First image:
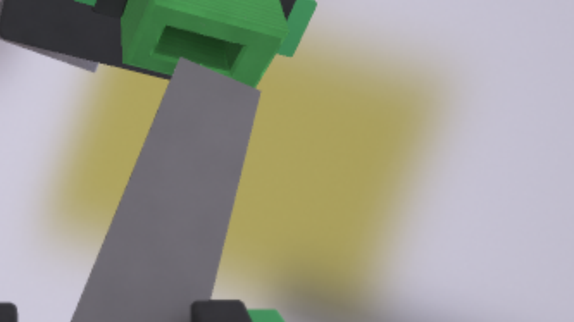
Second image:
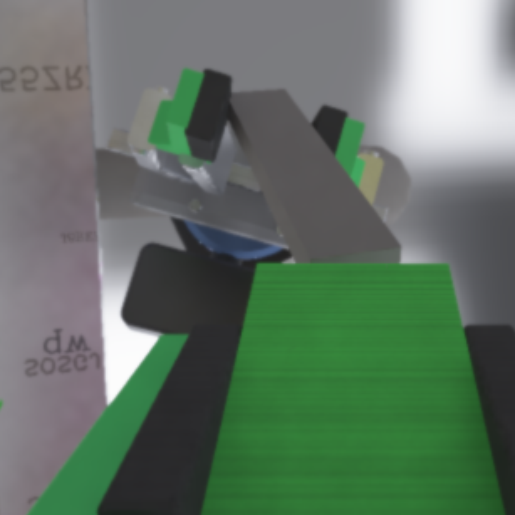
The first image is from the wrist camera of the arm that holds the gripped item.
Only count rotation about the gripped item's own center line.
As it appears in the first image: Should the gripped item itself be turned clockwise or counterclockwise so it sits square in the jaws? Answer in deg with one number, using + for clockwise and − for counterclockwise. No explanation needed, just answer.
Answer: -16.9
